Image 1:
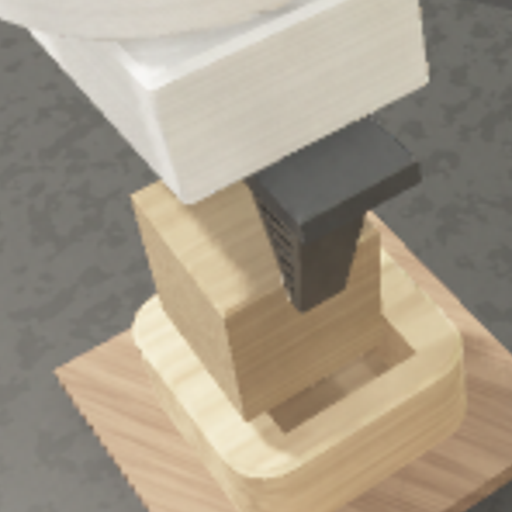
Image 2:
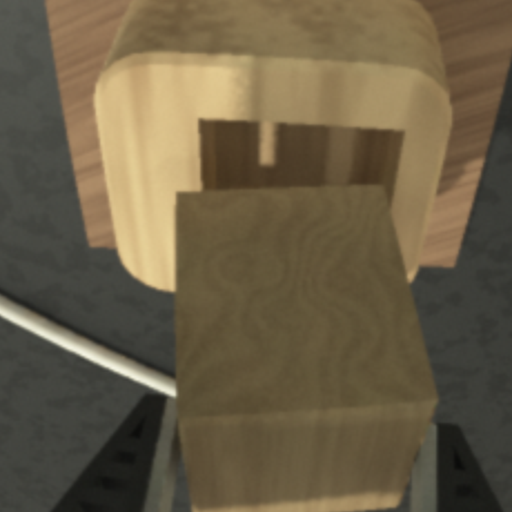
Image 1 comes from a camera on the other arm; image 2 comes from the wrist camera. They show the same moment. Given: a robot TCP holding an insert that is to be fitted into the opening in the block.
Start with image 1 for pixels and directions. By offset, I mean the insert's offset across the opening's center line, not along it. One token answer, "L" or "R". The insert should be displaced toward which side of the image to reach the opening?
R
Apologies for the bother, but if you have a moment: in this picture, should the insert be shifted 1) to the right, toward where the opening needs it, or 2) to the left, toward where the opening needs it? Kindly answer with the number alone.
1
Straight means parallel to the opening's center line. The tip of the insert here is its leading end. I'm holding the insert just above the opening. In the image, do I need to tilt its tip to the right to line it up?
Yes
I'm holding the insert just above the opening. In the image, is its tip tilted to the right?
No
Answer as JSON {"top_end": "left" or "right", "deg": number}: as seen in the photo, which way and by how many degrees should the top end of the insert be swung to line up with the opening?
{"top_end": "left", "deg": 2.9}
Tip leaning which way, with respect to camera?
Away from the camera.
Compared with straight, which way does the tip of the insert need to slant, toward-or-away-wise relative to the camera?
Toward the camera
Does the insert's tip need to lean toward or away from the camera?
It needs to lean toward the camera.
